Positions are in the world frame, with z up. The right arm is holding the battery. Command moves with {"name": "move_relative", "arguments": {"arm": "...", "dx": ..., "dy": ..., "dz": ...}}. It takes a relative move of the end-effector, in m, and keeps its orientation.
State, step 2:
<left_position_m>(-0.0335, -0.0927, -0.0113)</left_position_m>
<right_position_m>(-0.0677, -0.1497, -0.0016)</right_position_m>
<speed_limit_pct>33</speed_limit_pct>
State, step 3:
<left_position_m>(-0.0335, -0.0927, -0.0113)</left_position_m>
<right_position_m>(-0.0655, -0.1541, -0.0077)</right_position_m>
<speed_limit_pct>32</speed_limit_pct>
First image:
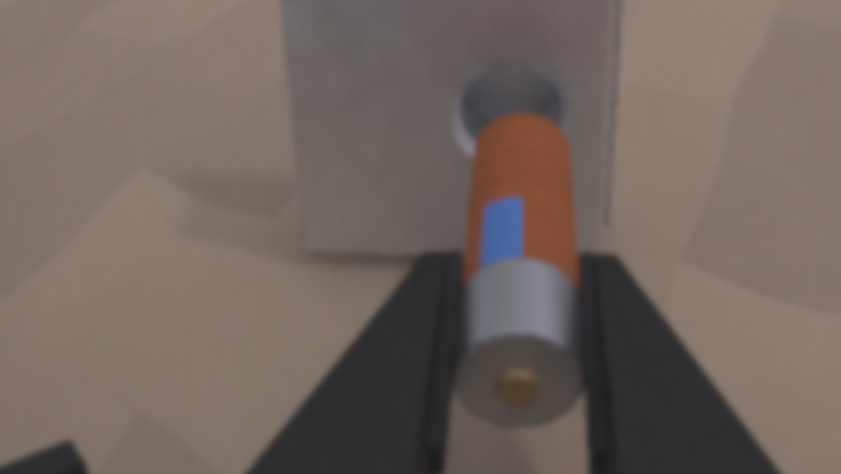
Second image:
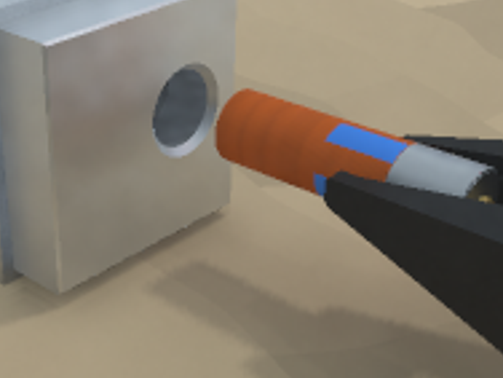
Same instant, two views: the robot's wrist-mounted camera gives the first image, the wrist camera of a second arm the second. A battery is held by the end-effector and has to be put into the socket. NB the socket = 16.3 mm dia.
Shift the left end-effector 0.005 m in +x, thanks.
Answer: {"name": "move_relative", "arguments": {"arm": "left", "dx": 0.0050, "dy": 0.0000, "dz": 0.0000}}
